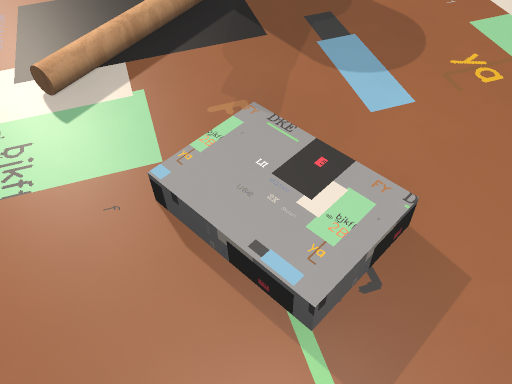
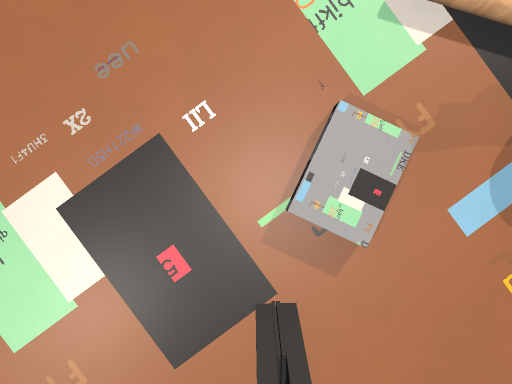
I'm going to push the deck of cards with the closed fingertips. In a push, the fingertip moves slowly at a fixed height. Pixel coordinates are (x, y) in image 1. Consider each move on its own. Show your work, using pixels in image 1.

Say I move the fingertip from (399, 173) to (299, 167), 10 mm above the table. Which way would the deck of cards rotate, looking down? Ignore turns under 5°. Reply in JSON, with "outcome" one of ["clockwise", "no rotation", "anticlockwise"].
Center of mass: (278, 198)
Looking along the push, its line passes 17 mm right of the center of mass.
Pushing on the right turns it counterclockwise.
Answer: {"outcome": "anticlockwise"}

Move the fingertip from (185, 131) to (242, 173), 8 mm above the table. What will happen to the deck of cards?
Center of mass: (278, 198)
The line of the push goes through the center of mass.
That leaves almost no lever to turn it.
Answer: It slides along with almost no turn.

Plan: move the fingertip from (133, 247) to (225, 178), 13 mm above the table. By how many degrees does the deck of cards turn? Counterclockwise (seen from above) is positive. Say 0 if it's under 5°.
Center of mass: (278, 198)
Looking along the push, its line passes 21 mm left of the center of mass.
Pushing on the left turns it clockwise.
Answer: -22
